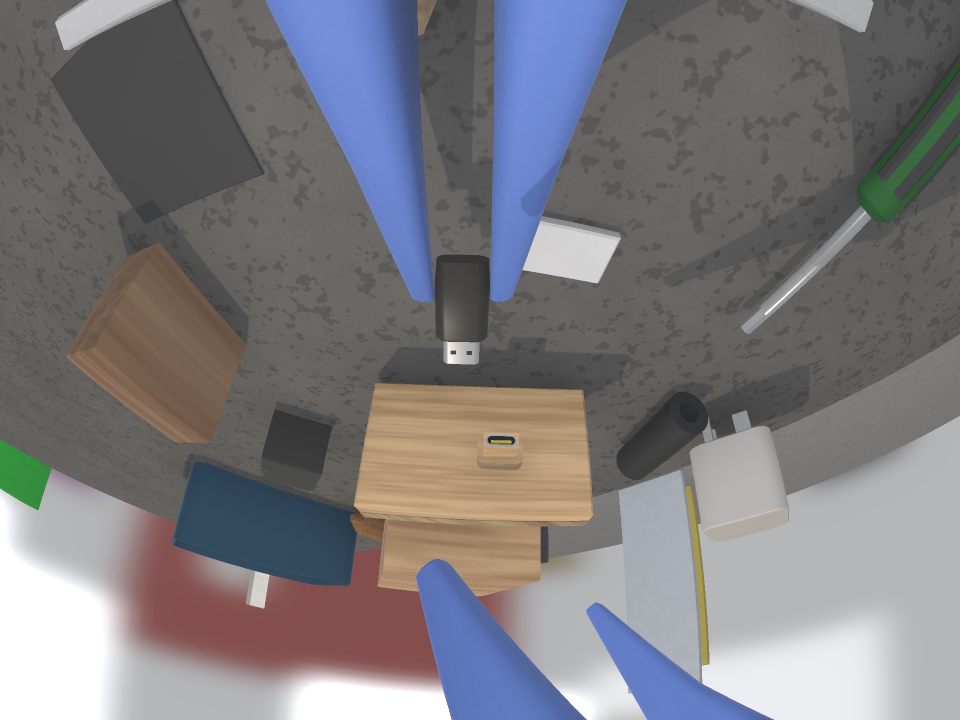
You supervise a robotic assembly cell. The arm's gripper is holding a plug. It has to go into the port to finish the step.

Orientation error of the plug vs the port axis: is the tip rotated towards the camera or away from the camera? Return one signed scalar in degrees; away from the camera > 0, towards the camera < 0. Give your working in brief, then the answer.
Tip at (461, 361)
20 mm back along its center line: (462, 283)
If it were straight, that would be at (457, 304)
The difference has a component of 25.6 px away from the camera
At about 3.46 px/mm, that's 25.6 / 3.46 = 7.4 mm
Its back end leans asin(7.4 / 20) = 22° that way, so its tip points towards the camera
So: -22
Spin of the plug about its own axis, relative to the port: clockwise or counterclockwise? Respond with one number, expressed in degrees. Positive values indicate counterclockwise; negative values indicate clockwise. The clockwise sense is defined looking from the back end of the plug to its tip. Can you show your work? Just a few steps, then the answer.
Across its tip, its midline runs from (443, 361) to (478, 362)
Matched to the port, that would run from (444, 361) to (478, 362)
So it's rolled about 2° counterclockwise
So: 2
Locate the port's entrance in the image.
(501, 440)
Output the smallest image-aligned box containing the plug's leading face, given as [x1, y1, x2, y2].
[443, 358, 478, 365]
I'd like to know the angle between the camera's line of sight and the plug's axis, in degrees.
57
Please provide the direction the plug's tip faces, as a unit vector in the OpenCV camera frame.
[-0.03, 0.84, 0.55]
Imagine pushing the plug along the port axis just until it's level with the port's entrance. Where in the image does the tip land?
(466, 438)
